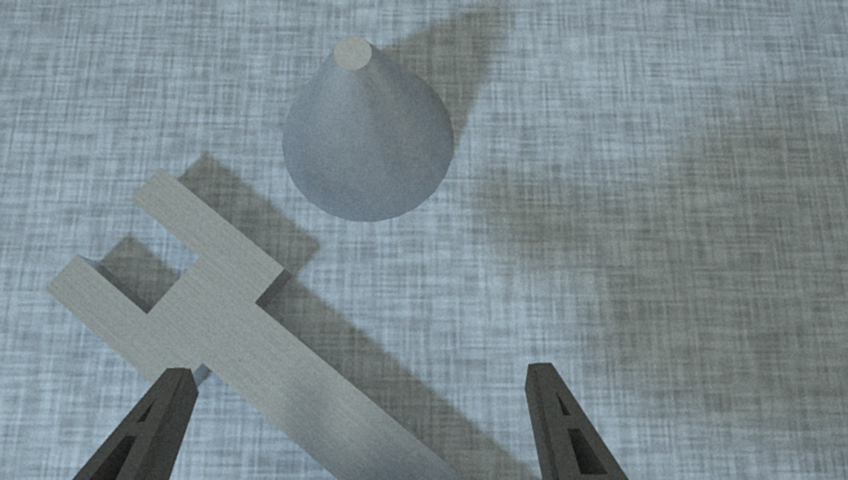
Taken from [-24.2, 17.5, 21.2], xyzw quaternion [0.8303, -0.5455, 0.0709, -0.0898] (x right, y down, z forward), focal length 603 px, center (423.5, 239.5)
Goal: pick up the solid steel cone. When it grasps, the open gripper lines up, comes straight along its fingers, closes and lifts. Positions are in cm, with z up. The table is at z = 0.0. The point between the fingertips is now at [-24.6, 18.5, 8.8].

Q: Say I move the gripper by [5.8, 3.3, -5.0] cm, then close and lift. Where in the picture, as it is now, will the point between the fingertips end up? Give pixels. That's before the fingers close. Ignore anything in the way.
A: [356, 156]

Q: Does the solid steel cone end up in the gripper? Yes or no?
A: No
